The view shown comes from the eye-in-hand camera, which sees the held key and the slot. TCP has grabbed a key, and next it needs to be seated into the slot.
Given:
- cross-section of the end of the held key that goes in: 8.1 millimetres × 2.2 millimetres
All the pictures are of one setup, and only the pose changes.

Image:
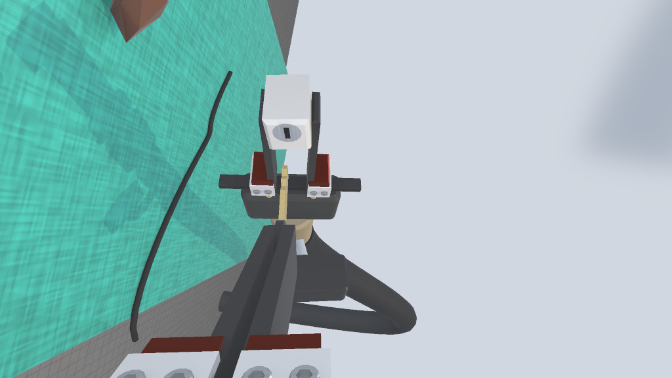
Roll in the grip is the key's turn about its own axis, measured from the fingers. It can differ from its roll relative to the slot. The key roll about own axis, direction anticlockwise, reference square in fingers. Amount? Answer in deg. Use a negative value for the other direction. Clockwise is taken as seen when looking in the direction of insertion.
0
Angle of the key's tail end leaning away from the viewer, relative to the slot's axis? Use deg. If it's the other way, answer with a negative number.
0
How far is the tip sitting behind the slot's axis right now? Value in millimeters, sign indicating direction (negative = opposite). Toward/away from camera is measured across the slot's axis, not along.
0
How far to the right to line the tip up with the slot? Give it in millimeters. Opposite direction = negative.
0
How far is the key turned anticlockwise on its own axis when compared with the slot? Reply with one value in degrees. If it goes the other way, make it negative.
0
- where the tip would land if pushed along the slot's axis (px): x=287, y=133

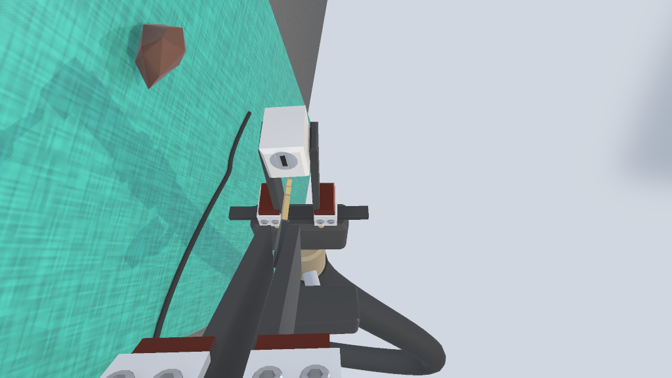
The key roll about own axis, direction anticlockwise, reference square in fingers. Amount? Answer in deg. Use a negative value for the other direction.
-16
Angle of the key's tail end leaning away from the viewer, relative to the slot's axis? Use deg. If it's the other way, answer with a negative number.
-8
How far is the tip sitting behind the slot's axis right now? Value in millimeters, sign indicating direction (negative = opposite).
-1
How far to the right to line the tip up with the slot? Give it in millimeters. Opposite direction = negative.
-3
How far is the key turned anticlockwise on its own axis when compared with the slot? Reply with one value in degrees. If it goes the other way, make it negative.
-20
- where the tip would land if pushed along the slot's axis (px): x=290, y=160

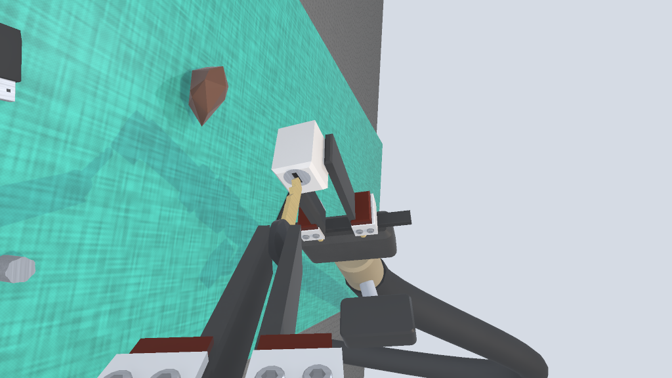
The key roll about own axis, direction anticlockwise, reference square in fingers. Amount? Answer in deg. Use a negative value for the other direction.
22
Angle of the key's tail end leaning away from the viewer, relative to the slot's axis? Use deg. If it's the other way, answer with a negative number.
-7
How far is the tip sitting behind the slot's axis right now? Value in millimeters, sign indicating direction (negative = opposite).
-8
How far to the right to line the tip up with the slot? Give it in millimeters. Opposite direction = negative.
0
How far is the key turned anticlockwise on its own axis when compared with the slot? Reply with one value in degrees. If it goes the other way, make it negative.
3
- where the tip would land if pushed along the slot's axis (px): x=298, y=168

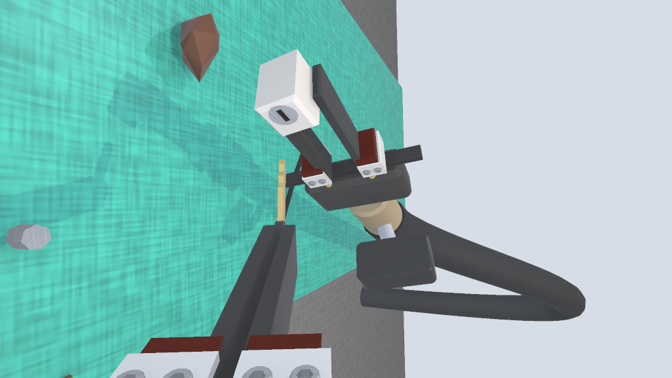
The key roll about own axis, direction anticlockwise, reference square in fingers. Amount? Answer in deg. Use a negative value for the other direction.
0
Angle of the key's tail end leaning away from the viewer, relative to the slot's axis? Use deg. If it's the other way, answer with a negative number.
9
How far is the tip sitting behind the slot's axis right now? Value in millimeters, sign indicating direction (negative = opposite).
2
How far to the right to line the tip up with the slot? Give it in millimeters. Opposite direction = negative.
-1
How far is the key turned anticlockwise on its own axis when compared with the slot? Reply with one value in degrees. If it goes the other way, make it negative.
-27
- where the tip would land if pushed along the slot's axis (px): x=285, y=117

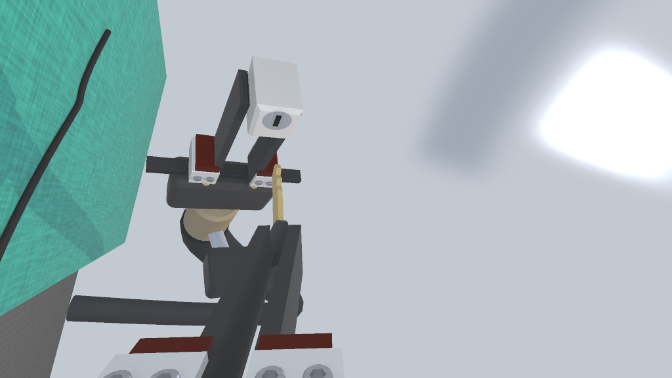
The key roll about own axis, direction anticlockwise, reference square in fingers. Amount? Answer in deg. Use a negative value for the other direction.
-24
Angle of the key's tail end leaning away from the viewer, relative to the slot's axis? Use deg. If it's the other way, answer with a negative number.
-1
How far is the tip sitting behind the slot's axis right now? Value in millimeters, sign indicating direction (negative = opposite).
4
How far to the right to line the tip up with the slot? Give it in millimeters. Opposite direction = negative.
2
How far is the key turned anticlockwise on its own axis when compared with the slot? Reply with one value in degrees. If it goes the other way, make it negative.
-3
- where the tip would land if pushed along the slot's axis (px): x=272, y=126

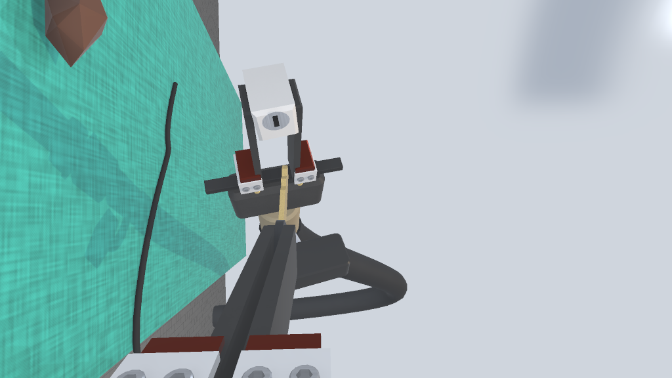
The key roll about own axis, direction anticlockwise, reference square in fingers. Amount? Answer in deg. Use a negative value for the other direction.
0
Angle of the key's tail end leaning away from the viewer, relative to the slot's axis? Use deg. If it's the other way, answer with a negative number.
-1
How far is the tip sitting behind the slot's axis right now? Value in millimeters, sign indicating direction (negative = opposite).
-4
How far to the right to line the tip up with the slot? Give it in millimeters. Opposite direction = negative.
1
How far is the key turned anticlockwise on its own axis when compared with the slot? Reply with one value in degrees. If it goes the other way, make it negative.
0
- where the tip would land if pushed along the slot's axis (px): x=273, y=116

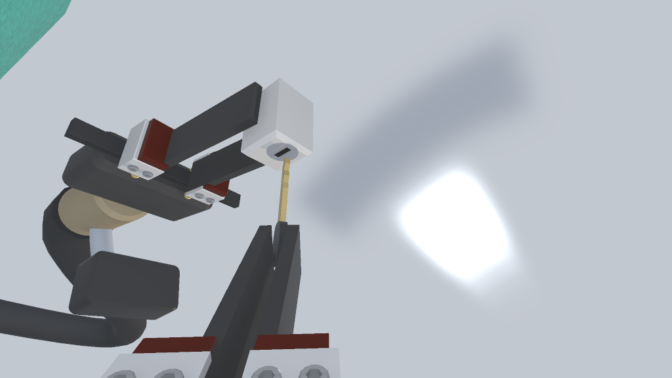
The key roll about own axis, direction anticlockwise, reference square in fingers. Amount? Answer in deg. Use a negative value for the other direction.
-16
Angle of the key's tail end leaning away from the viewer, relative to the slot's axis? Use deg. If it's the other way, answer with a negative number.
13
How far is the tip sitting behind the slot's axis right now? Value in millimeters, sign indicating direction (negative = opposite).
0
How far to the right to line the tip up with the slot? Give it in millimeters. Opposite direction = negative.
-2
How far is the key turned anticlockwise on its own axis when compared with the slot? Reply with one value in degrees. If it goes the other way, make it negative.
32
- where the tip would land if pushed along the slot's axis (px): x=287, y=153

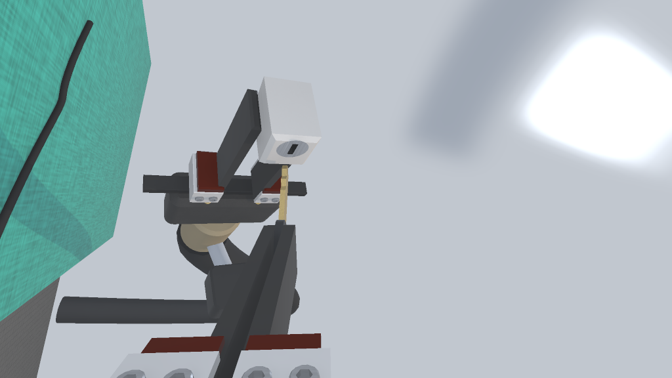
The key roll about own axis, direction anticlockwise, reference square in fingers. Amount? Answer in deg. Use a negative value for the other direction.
0
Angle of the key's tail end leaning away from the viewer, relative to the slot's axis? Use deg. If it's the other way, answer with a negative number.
-6
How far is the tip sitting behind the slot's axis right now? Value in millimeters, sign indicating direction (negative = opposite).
11
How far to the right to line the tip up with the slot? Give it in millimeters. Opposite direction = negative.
4
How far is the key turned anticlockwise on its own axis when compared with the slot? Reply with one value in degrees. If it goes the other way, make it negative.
23
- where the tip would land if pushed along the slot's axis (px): x=284, y=162
